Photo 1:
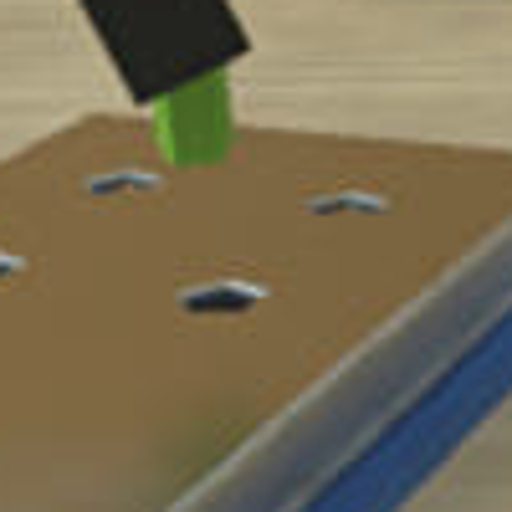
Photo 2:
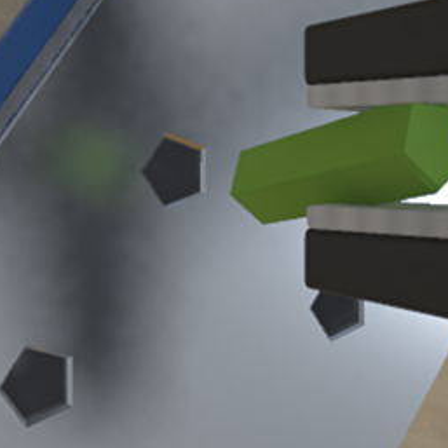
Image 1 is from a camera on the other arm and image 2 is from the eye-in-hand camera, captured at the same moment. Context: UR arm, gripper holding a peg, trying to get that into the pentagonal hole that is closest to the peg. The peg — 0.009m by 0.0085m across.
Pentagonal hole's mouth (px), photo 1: (220, 297)
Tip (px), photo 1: (197, 152)
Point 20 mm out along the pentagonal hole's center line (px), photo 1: (206, 136)
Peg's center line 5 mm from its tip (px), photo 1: (192, 113)
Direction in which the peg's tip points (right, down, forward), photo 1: [0.03, 0.85, 0.53]
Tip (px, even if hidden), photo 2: (258, 185)
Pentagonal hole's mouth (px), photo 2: (177, 171)
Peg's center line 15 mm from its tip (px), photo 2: (348, 163)
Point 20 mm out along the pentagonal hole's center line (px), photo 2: (261, 174)
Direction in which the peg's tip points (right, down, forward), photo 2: [-0.40, 0.18, 0.90]
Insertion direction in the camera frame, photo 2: [-0.37, 0.00, 0.93]
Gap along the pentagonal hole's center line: 17.8 mm
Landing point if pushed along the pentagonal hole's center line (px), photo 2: (183, 181)
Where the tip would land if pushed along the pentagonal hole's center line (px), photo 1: (210, 294)
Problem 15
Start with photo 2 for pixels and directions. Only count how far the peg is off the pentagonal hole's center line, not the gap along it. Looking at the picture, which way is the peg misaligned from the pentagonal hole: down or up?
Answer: Down
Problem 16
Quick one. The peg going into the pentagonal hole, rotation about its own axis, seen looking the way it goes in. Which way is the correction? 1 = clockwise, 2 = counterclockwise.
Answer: 1
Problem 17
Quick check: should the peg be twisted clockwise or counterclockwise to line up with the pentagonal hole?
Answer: clockwise
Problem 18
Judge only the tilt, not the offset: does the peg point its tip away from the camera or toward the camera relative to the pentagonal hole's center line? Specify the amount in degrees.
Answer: 2° toward
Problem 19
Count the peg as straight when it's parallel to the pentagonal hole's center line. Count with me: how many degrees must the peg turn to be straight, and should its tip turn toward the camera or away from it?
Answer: 2 degrees, away from the camera.
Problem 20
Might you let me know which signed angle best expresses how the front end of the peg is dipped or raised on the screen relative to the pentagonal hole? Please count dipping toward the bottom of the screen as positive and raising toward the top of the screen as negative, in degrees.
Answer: +11°
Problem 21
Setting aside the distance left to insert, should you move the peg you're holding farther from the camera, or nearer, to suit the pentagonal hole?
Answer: Nearer
